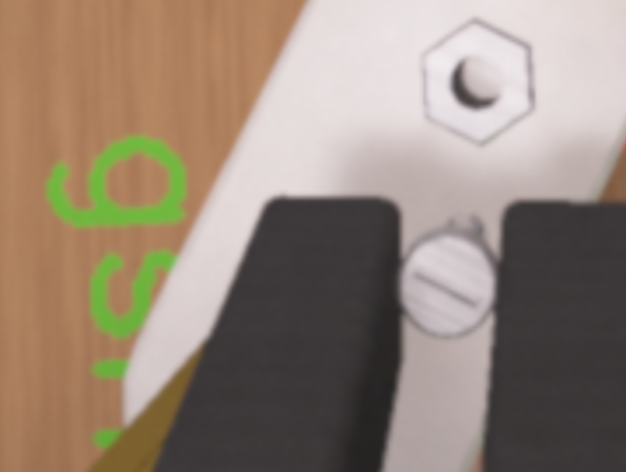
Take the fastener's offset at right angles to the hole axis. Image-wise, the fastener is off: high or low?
Low
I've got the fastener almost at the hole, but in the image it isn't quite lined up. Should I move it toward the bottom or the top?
top
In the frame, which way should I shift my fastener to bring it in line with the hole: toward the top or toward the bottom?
top
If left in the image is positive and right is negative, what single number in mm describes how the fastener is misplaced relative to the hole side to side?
+0.6 mm
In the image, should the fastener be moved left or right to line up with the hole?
Right
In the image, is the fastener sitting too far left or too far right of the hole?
Left
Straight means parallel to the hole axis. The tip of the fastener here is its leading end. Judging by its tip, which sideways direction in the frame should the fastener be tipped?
Right
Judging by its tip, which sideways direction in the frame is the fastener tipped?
Left
